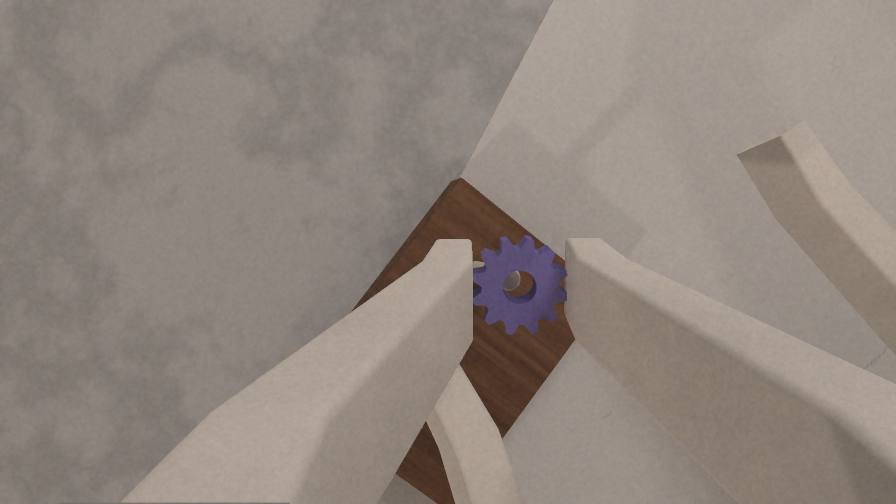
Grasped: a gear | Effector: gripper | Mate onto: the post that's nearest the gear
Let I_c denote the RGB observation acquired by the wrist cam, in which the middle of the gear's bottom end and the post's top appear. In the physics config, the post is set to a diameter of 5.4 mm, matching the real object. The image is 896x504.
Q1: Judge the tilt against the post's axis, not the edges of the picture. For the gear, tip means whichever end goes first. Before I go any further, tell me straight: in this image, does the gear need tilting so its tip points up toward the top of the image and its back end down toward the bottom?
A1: No
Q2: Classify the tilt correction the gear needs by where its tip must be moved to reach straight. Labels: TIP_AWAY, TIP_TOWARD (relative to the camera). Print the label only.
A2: TIP_TOWARD
